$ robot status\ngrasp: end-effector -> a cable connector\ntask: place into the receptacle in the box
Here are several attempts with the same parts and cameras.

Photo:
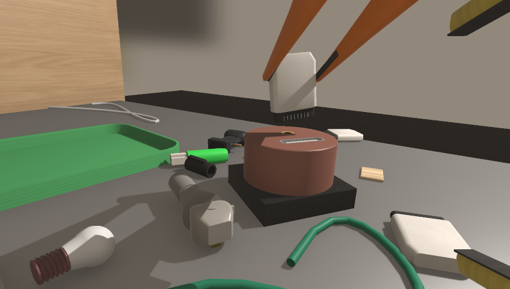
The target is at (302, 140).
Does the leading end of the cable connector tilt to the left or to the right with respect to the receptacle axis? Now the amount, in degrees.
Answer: 6.3° right

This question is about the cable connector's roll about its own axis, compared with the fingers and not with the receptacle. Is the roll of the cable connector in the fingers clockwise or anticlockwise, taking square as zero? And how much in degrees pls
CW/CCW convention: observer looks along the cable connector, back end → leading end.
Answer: 0.1° clockwise
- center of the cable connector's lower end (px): (294, 118)
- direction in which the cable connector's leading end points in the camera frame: [0.08, 0.94, 0.33]

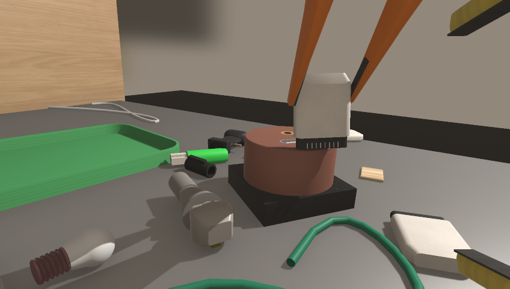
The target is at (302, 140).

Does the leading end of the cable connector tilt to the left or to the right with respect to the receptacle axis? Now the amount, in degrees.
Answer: 5.3° right

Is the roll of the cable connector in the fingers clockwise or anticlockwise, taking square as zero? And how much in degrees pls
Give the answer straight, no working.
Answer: 11.6° clockwise
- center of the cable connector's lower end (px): (321, 147)
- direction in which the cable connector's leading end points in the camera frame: [0.03, 0.98, 0.17]

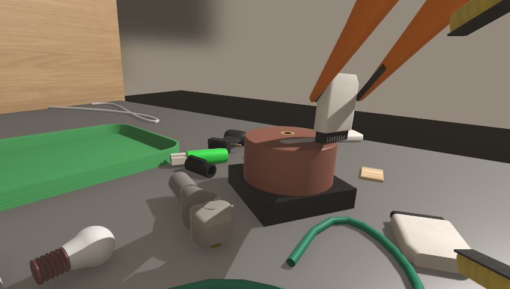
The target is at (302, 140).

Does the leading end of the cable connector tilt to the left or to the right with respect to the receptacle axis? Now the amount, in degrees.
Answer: 1.6° left

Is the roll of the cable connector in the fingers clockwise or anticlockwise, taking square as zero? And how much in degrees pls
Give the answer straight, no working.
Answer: 16.6° anticlockwise
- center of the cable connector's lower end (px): (331, 140)
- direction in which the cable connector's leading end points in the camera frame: [-0.08, 0.97, 0.24]
